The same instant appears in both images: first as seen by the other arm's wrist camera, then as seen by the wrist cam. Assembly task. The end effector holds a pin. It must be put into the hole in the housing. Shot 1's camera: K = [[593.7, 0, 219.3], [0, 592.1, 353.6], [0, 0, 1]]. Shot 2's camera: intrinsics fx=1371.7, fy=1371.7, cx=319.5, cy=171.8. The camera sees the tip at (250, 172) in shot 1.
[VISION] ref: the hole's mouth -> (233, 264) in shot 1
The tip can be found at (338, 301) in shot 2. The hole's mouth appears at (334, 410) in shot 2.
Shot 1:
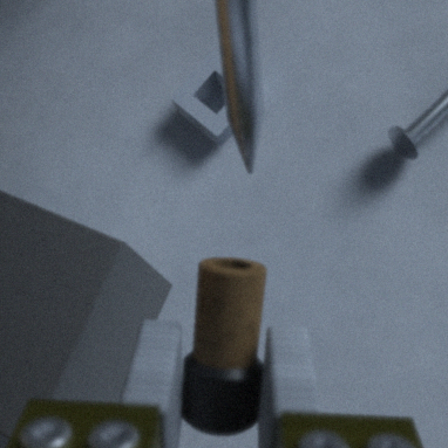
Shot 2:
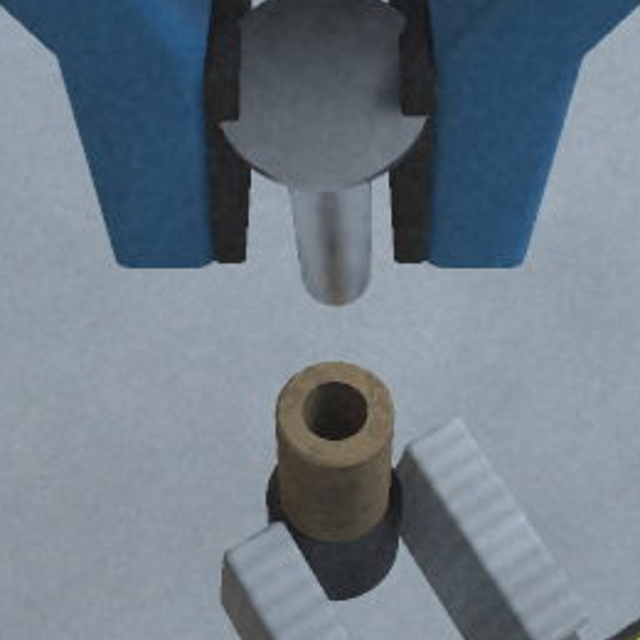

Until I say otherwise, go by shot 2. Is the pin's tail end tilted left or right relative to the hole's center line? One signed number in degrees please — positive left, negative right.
1
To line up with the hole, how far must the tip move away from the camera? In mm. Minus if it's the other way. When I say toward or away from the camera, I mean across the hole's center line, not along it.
-2.6
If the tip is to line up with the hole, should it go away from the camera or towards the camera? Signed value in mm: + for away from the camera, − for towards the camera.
-2.6
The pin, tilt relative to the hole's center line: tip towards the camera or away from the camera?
Away
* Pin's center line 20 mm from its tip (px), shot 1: (238, 37)
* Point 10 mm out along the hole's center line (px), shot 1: (238, 204)
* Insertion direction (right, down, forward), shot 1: [-0.08, 0.93, 0.36]
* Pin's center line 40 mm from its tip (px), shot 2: (325, 126)
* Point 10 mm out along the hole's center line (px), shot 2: (335, 355)
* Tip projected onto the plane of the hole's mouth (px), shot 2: (337, 388)
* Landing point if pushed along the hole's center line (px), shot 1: (242, 262)
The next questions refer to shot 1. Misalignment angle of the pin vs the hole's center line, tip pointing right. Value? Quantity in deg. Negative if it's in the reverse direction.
11
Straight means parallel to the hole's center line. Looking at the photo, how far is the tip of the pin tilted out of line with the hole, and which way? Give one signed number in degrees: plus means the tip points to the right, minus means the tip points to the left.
11°
